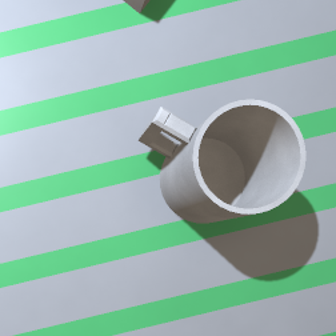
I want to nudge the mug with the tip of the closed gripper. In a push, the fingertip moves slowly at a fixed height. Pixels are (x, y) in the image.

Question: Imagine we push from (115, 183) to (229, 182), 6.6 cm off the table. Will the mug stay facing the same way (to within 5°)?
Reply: No.
